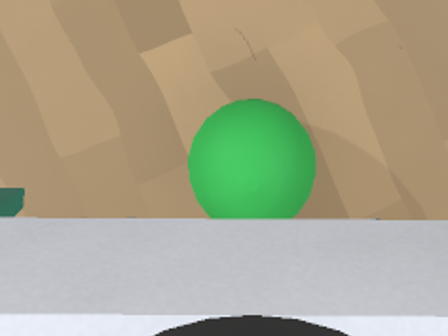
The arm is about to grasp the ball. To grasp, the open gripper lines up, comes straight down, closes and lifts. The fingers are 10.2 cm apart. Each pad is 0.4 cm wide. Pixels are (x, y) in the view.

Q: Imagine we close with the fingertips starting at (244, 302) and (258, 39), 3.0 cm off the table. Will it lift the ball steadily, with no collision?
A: Yes
